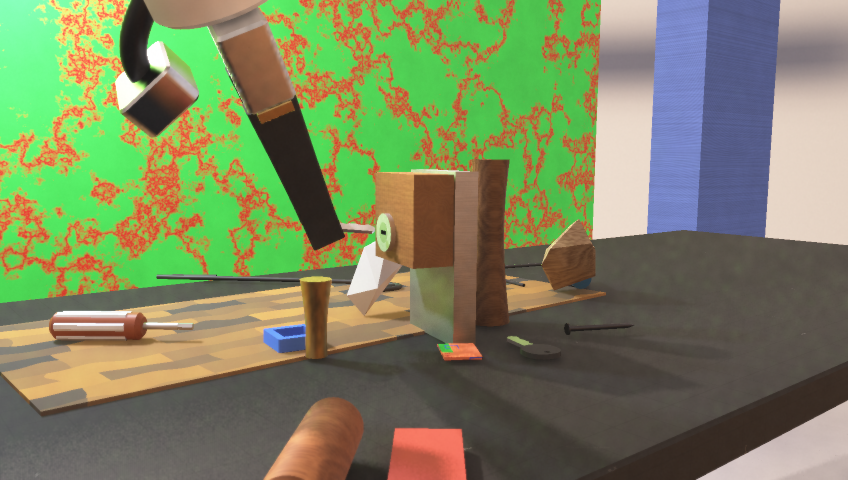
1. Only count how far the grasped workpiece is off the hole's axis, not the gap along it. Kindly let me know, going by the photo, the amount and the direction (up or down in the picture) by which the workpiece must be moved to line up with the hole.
Down, 2.3 mm

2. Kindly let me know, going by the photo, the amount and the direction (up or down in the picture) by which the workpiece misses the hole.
Up, 2.3 mm

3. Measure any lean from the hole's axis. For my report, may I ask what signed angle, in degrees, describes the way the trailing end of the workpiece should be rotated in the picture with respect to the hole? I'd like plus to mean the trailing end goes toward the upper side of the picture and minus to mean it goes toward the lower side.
-6°
